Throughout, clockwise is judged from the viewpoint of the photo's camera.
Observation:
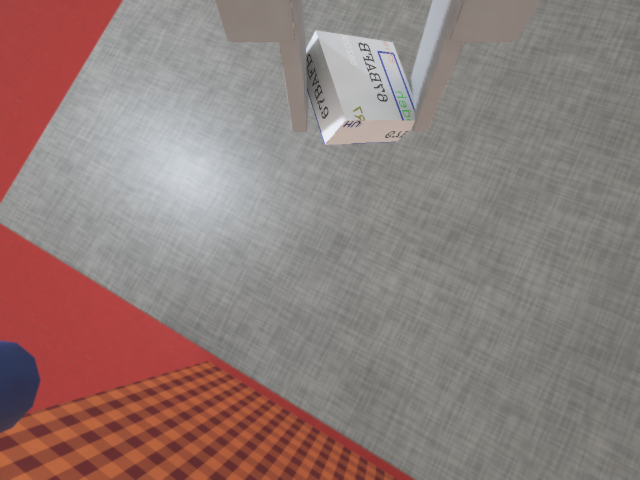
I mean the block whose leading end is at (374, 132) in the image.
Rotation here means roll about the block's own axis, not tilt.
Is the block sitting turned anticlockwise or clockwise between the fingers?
clockwise
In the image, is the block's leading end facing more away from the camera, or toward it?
toward
